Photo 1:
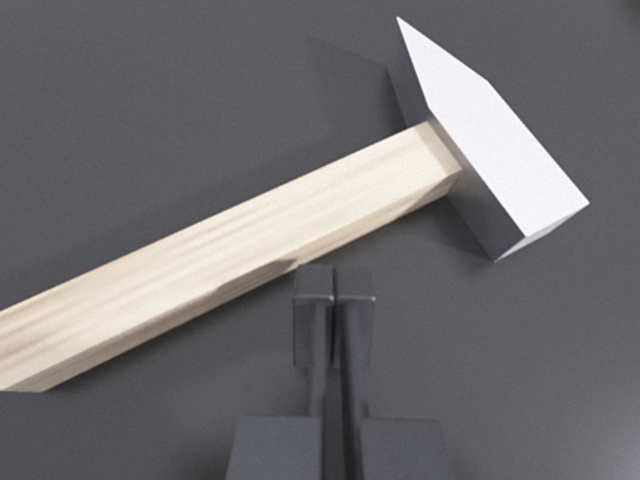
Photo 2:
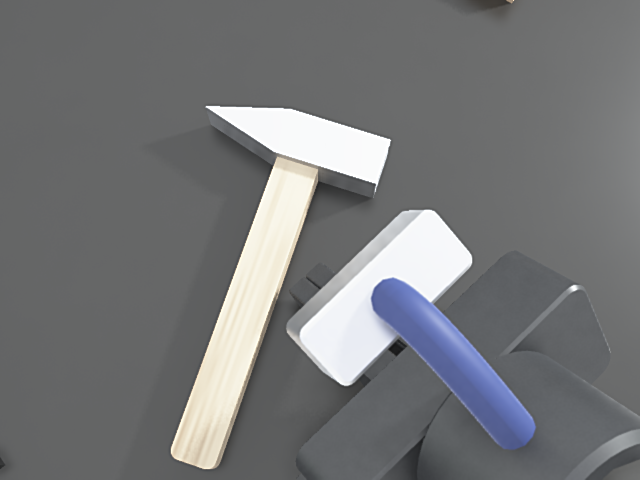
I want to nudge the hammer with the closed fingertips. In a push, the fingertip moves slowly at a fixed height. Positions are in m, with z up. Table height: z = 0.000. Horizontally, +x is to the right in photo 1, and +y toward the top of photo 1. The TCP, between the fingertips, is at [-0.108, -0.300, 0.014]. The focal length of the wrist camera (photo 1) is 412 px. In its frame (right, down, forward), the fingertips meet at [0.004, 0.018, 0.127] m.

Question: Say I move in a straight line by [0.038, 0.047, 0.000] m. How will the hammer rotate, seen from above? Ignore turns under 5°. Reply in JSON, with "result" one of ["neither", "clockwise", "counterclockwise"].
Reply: {"result": "clockwise"}

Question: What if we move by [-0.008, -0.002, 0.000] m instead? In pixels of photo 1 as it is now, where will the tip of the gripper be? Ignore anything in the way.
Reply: [304, 305]

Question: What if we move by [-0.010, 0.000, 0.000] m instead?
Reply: [300, 299]

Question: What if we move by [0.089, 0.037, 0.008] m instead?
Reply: [606, 181]

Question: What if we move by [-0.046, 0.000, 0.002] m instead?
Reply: [180, 297]

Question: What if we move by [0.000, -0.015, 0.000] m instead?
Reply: [332, 349]

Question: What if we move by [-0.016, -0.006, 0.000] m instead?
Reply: [279, 317]
